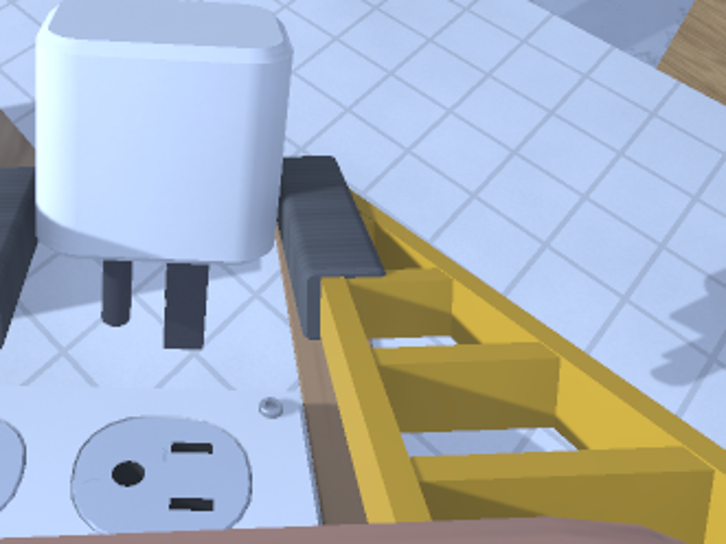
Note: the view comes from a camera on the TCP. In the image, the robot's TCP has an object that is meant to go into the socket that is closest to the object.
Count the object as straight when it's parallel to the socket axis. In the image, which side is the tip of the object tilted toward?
Left
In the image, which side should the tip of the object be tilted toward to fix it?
Right
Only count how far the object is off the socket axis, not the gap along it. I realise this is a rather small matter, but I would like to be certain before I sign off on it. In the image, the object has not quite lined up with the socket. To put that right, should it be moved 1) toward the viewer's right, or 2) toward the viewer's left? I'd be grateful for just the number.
1
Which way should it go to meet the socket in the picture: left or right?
Right
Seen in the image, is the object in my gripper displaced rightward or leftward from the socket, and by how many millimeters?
Leftward, 2.1 mm
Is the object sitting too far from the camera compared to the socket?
Yes
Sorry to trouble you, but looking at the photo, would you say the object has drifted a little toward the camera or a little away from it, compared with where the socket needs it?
away
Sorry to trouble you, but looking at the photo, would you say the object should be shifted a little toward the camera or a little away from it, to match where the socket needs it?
toward
